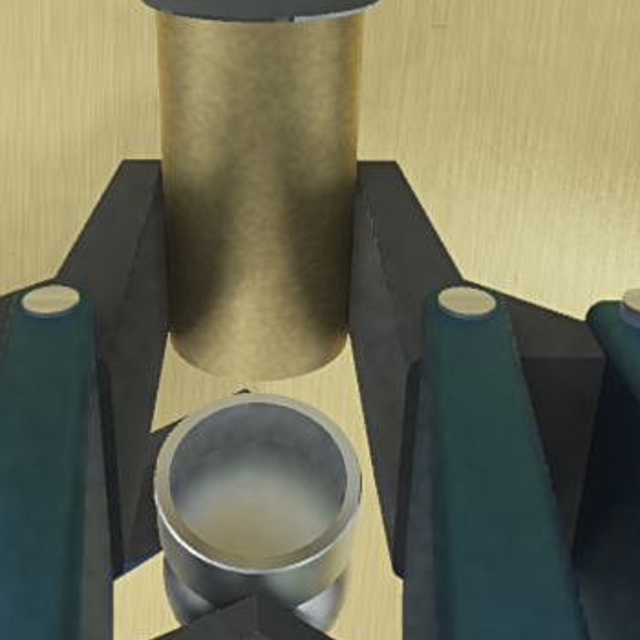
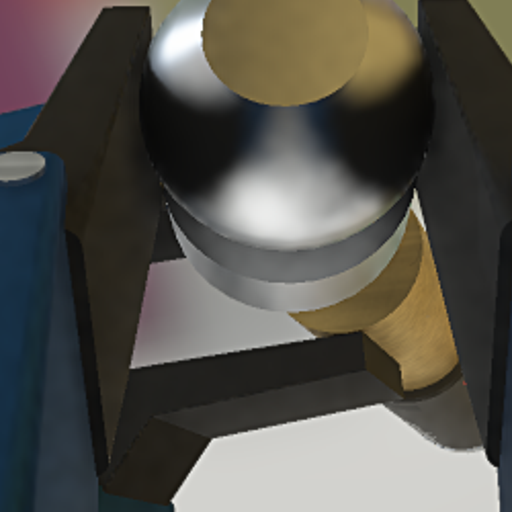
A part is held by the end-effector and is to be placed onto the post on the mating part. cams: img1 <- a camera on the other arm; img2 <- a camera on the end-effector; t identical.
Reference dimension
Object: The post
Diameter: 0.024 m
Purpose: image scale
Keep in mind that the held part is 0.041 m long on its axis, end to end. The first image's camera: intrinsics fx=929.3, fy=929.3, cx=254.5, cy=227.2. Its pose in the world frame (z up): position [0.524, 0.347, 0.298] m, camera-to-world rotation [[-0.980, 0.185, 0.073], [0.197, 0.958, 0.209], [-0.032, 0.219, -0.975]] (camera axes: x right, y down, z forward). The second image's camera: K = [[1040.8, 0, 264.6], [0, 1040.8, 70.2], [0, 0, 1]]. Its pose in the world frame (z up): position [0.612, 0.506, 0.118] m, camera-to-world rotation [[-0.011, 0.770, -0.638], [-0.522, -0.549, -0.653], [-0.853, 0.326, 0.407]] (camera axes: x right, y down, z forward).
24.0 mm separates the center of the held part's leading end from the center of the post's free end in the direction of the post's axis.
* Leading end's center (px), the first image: (258, 474)
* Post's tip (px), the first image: (258, 330)
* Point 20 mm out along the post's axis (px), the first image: (258, 450)
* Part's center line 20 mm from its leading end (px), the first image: (257, 545)
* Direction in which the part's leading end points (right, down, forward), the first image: [0.00, -0.75, -0.67]
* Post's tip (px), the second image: (341, 250)
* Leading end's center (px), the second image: (289, 195)
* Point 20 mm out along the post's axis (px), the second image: (301, 204)
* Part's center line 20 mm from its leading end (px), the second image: (287, 127)
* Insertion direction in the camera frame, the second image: [0.32, 0.44, 0.84]
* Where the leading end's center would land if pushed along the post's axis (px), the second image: (338, 250)
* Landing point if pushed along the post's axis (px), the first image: (258, 332)
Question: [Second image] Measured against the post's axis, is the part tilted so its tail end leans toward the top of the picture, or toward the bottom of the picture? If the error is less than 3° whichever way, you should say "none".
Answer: none
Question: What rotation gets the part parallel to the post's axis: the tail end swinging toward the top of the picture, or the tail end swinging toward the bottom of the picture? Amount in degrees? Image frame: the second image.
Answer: 1° down
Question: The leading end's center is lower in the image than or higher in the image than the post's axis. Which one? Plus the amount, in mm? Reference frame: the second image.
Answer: 0.0 mm
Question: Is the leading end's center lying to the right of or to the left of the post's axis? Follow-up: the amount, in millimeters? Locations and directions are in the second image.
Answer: 0.5 mm left
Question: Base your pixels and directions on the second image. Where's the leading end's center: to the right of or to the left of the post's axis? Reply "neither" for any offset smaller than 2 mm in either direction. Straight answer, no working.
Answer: neither
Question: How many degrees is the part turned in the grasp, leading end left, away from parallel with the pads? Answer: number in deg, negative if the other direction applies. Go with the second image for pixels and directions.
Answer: 0
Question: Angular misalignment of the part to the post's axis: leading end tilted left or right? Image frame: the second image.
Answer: Left
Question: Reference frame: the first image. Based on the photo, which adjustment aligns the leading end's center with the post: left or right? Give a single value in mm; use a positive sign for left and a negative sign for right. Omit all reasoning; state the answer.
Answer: 0.0
